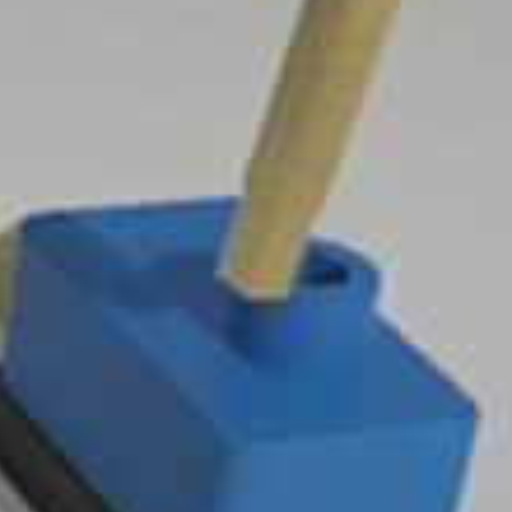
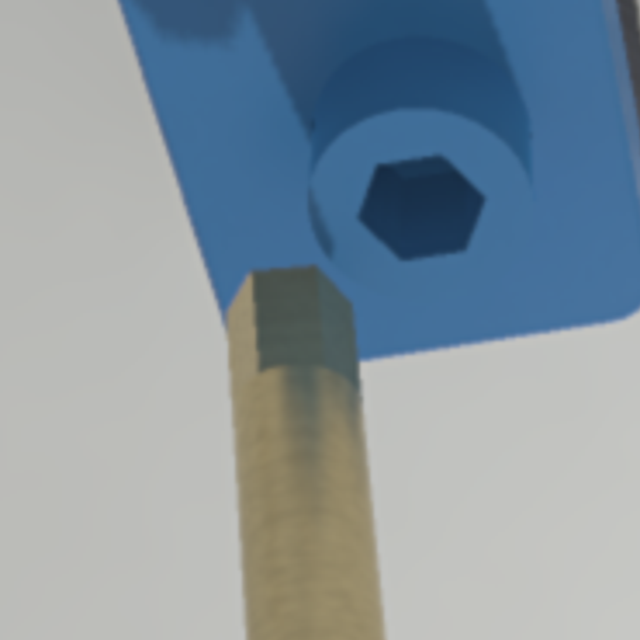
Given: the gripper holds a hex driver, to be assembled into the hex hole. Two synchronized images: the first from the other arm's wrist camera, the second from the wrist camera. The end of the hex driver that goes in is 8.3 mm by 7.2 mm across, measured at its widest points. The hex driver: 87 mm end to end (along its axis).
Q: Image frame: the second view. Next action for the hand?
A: Tilt the hex driver's tail end 5.6 deg to the left and 8.0 deg nearer to the camera, pivoting on its tip. Twist it 8.1 deg anticlockwise, as seen from its tail end. Move the hex driver 8 mm to the right and 7 mm nearer to the camera. Then guide it straight in.
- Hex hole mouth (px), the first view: (311, 267)
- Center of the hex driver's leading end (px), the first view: (252, 279)
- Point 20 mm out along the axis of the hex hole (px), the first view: (348, 82)
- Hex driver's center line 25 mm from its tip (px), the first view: (331, 57)
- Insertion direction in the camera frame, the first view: [-0.18, 0.79, 0.59]
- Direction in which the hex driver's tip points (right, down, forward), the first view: [-0.30, 0.70, 0.65]
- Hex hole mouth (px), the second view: (421, 208)
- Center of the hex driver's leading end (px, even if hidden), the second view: (289, 303)
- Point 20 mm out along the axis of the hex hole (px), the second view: (419, 393)
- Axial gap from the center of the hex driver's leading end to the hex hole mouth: 2 mm
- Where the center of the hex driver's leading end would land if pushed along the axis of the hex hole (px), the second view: (290, 287)
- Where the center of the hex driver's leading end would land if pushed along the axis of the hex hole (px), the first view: (249, 296)
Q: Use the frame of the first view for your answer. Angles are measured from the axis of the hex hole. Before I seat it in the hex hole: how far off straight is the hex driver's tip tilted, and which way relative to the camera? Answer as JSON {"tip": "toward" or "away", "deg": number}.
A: {"tip": "away", "deg": 5.7}
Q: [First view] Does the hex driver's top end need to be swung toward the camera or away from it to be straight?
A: The top end needs to be swung away from the camera.
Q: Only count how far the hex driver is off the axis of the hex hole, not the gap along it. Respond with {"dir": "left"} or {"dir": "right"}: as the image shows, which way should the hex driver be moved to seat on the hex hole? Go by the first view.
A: {"dir": "right"}
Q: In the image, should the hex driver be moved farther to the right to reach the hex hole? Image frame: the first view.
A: Yes
